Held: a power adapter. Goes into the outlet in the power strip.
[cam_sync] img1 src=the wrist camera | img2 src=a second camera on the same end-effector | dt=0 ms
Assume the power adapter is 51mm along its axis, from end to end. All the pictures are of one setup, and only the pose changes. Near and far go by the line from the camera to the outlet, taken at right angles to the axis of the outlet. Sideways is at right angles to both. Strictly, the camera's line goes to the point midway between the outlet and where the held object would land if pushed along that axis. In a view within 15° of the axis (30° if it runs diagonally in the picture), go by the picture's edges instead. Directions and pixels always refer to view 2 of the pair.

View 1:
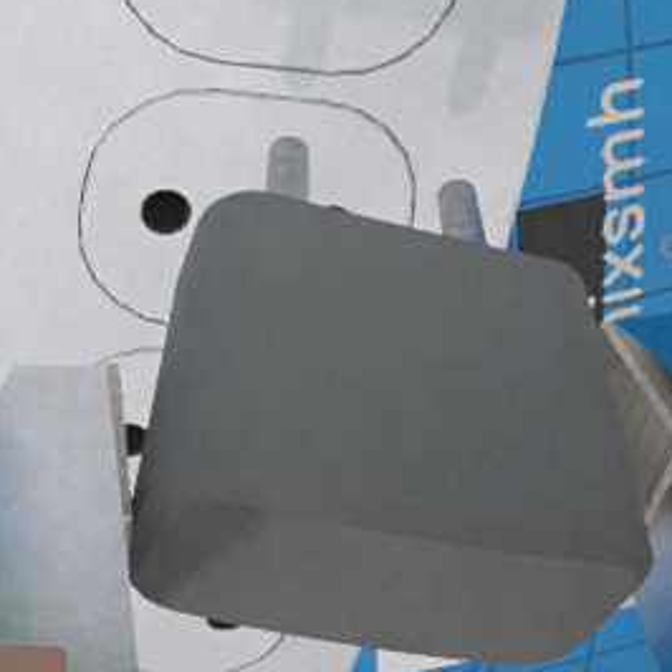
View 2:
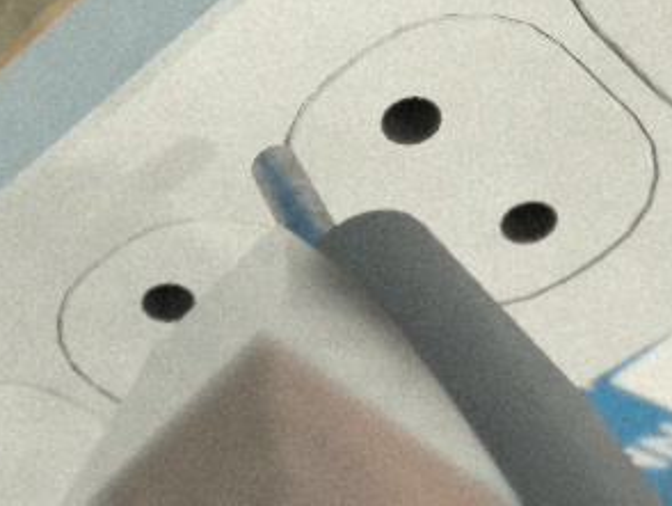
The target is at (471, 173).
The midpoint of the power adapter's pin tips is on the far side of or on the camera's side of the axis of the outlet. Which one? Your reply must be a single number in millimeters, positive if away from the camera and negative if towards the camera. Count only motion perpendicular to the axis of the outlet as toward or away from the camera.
-5.5
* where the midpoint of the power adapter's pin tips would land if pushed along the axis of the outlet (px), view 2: (319, 171)

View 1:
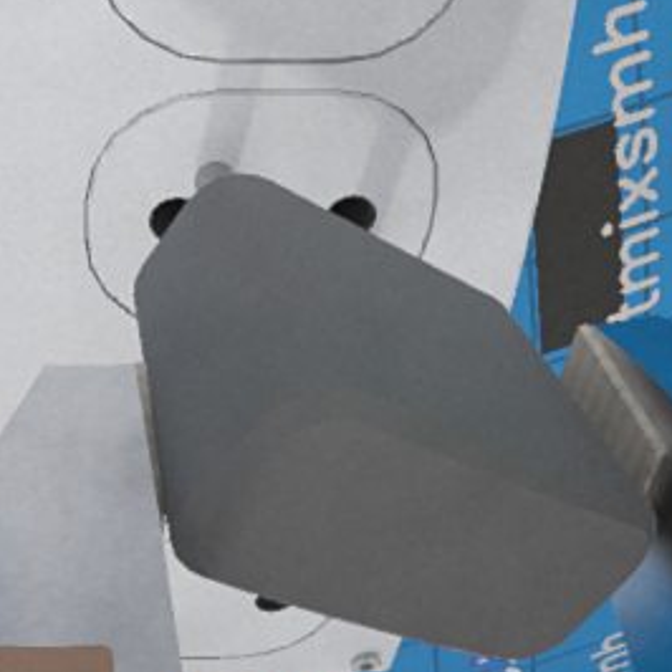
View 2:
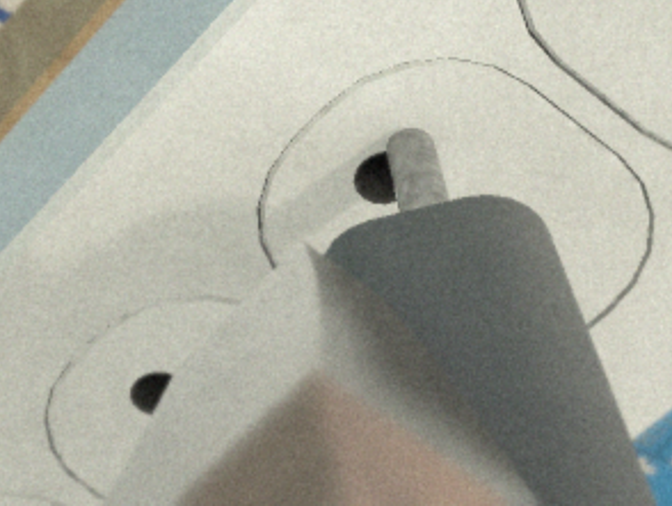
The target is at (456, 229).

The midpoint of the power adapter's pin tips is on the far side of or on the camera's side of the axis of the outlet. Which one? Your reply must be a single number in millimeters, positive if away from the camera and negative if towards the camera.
-1.8
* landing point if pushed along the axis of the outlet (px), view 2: (434, 221)

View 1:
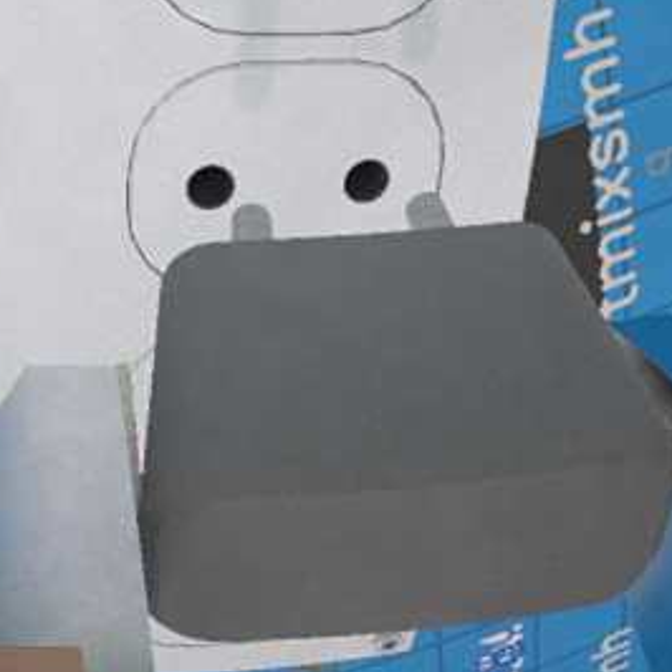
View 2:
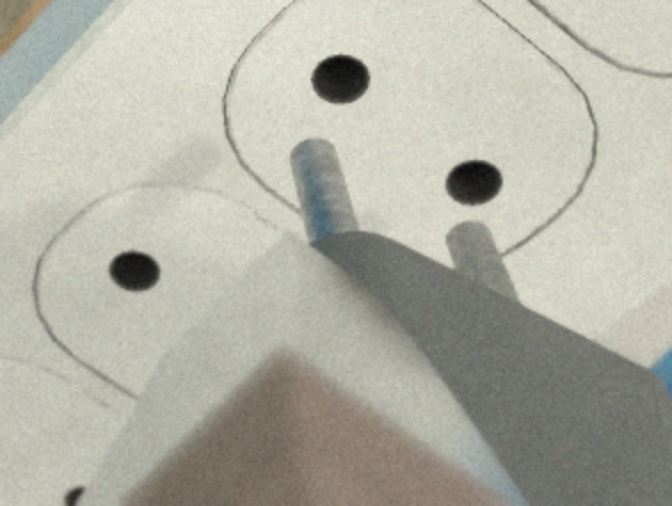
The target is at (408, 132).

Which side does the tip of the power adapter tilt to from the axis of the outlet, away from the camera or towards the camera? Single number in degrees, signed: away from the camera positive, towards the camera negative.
-7

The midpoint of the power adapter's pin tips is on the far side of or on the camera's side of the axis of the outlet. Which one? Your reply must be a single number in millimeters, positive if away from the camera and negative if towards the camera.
-1.2
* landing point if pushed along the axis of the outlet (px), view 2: (378, 127)

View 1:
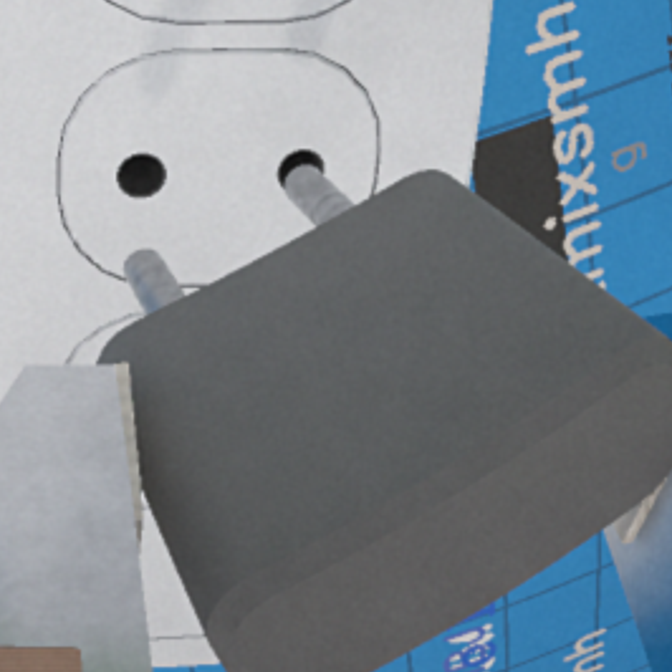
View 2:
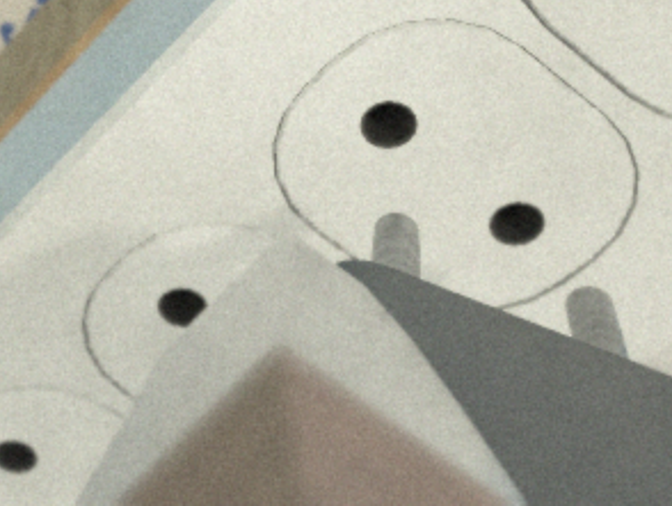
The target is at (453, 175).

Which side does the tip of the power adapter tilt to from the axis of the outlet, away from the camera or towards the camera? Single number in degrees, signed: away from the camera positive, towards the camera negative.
9

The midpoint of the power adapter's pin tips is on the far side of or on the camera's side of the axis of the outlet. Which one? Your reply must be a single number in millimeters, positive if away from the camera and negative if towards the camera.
1.8
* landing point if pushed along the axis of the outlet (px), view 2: (467, 186)

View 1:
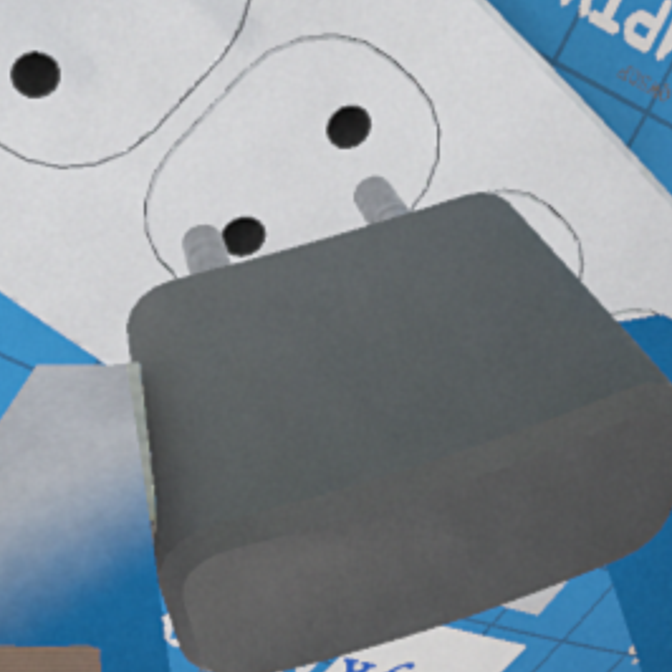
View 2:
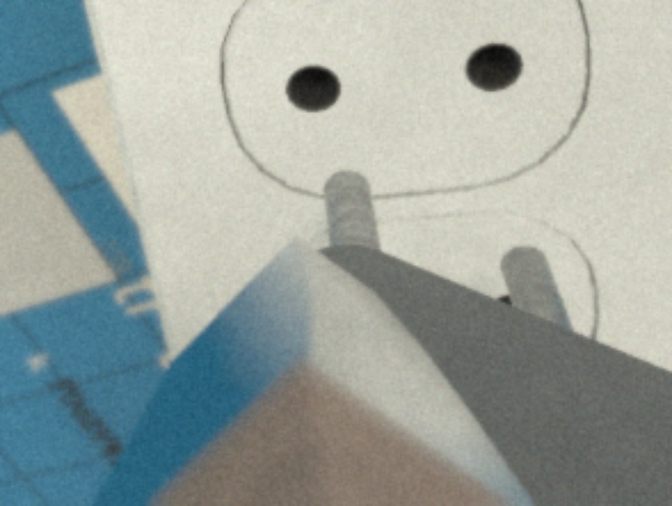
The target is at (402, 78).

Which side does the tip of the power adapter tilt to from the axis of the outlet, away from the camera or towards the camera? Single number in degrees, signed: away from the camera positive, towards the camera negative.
0

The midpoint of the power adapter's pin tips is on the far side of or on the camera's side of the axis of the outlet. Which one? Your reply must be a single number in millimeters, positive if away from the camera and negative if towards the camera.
6.4
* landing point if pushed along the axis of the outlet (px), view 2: (411, 127)

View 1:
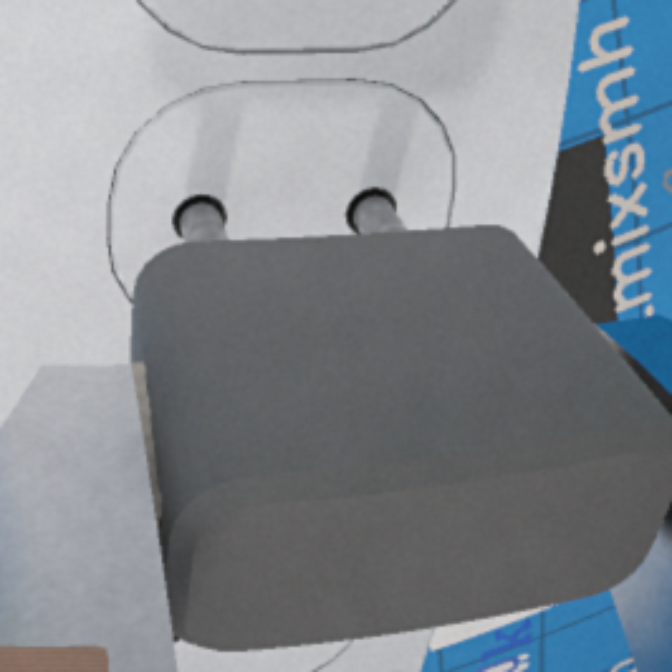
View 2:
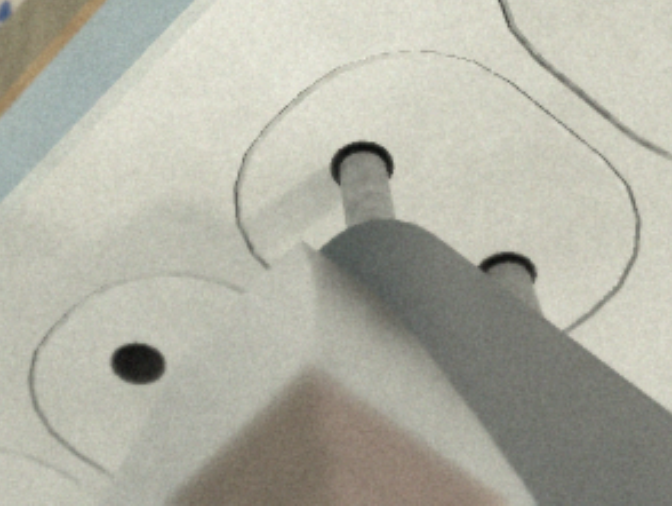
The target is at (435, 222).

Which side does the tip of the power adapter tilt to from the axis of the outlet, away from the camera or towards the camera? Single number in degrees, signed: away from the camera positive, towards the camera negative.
0

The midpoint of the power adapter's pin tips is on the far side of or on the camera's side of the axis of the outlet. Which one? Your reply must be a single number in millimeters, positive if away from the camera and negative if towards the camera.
0.0
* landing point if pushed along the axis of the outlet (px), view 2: (435, 222)
